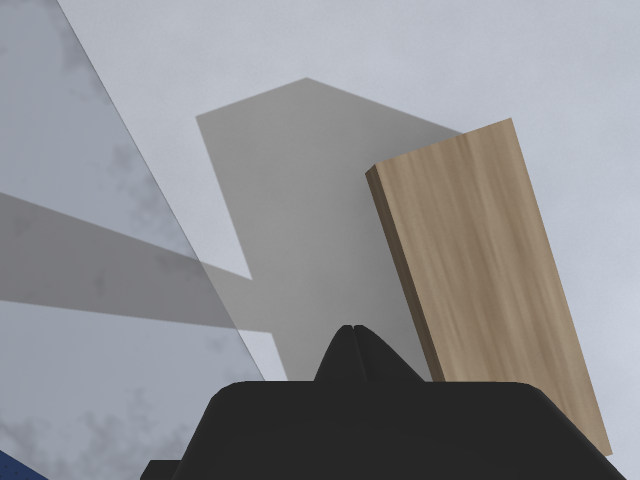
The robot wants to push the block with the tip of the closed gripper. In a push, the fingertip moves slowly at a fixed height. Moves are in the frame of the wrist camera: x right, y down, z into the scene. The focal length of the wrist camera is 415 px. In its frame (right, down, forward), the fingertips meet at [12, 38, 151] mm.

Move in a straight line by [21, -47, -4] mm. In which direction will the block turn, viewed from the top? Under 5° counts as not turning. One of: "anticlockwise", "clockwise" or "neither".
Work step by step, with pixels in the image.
The push goes from [352, 345] to [412, 215].
In the image, it goes mostly up.
The center of mass is at [477, 300].
The push's line passes left of the center of mass.
Pushing up, left of the center of mass, turns it clockwise.
Answer: clockwise

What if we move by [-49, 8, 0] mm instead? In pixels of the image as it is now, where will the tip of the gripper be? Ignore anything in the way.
[219, 366]

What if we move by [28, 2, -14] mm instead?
[441, 363]

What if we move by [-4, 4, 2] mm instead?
[340, 354]
